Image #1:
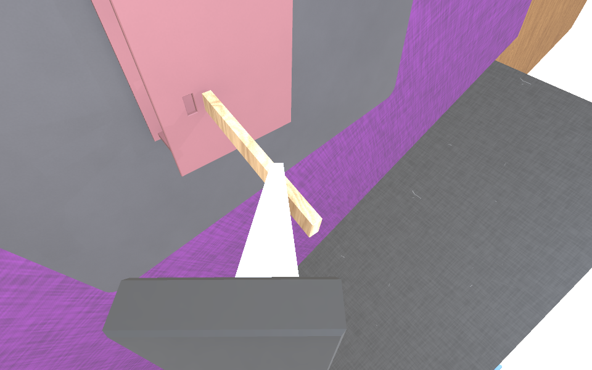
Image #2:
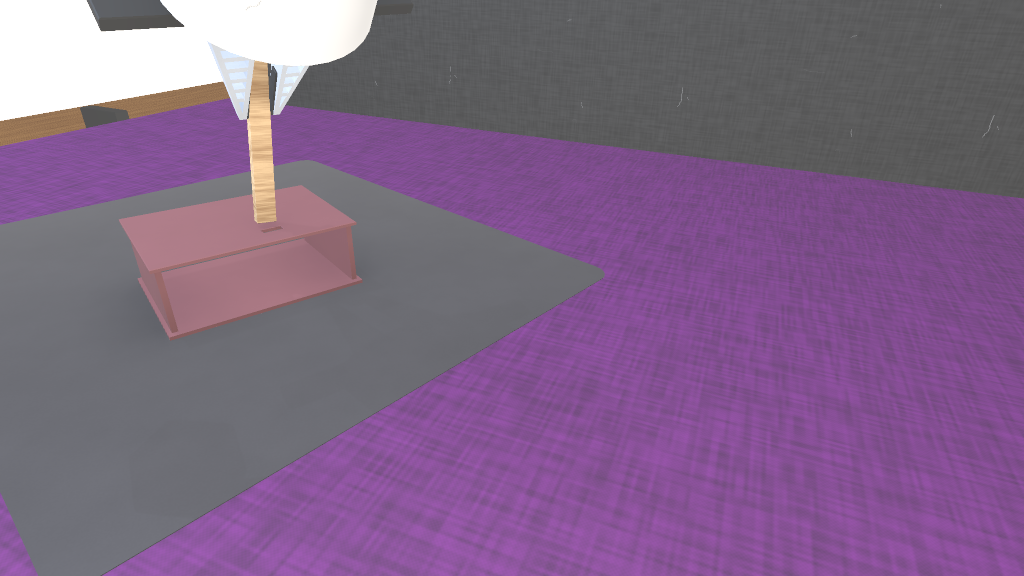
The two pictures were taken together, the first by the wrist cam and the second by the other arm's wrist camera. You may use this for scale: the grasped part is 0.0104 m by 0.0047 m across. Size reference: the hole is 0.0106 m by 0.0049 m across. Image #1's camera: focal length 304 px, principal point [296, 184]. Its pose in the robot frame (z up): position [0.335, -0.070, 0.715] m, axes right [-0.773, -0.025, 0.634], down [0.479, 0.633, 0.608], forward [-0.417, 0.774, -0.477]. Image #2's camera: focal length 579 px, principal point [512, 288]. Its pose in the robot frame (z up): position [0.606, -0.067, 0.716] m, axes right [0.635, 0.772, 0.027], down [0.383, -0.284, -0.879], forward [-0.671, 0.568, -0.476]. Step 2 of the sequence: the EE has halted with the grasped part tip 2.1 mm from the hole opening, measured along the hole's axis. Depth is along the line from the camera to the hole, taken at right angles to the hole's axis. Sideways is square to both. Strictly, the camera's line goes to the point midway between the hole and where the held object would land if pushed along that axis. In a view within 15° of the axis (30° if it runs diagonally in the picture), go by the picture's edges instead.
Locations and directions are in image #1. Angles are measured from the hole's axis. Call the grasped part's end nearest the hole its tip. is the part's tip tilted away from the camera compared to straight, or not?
no
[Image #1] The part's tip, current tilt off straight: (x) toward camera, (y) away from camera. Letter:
x
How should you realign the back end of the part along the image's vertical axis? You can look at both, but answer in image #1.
Tilt it up
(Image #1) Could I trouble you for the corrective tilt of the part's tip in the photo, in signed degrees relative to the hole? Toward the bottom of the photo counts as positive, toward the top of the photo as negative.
+4°
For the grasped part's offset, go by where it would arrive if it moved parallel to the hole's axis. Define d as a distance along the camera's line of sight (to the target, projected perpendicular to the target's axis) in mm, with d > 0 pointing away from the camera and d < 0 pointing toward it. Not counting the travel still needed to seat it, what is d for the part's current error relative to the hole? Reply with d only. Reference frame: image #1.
3.3
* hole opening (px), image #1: [190, 104]
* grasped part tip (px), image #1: [207, 100]
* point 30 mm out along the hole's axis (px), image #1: [222, 137]
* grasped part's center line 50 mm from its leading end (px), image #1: [264, 167]
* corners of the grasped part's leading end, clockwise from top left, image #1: [201, 93], [210, 89], [213, 106], [205, 109]
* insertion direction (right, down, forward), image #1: [-0.63, -0.61, 0.48]
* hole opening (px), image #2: [272, 229]
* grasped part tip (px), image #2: [265, 221]
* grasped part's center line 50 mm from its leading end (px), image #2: [259, 131]
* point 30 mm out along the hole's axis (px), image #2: [262, 176]
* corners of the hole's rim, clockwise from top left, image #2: [261, 229], [280, 225], [283, 228], [264, 232]
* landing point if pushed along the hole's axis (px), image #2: [266, 224]
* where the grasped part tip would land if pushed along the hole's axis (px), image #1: [205, 98]
